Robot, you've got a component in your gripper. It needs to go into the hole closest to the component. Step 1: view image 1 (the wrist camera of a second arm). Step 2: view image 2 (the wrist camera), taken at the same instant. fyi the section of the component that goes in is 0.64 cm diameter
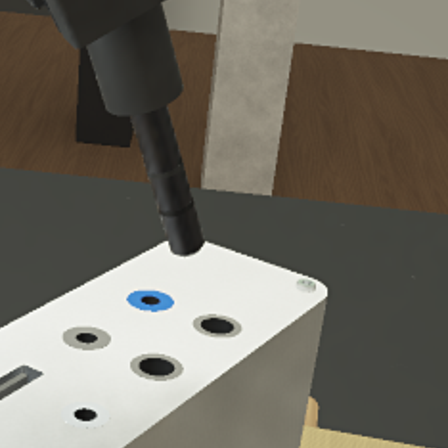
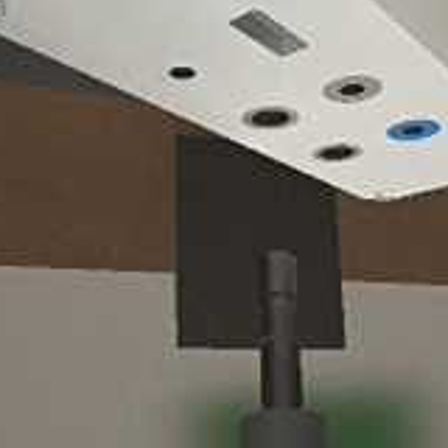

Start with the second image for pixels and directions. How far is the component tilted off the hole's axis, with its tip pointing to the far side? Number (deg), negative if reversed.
21
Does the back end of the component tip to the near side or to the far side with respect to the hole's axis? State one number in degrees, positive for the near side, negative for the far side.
21
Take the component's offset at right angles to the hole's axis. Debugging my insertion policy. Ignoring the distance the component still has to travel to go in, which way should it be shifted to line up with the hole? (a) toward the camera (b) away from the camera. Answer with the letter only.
a
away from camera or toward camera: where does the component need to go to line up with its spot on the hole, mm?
toward camera, 4.0 mm
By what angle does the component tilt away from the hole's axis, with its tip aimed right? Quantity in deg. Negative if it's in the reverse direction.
0
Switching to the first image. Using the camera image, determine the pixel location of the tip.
(188, 249)
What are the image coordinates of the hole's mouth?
(156, 366)
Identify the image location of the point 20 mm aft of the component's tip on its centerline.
(160, 150)
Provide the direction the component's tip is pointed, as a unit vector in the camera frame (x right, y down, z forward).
[0.24, 0.76, 0.61]
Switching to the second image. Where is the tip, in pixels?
(276, 256)
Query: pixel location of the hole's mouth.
(270, 118)
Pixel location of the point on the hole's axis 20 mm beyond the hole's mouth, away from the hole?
(275, 228)
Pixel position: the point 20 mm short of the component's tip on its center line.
(280, 363)
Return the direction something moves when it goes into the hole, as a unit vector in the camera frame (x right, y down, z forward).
[-0.04, -0.96, 0.27]
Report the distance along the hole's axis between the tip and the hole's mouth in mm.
23.7 mm
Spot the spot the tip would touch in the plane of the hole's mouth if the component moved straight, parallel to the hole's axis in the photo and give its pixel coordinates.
(270, 127)
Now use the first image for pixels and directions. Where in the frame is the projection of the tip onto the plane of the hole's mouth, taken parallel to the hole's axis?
(176, 364)
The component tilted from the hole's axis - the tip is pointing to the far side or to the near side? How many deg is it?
far side, 9 degrees
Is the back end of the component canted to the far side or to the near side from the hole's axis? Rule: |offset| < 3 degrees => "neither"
near side
